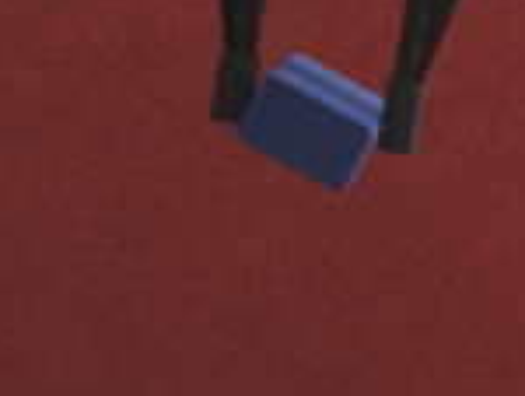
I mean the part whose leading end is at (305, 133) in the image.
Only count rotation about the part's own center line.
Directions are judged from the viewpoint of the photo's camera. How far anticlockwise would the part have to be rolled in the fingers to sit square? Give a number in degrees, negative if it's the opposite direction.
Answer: 19
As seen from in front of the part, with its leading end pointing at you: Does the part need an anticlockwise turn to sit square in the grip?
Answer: Yes
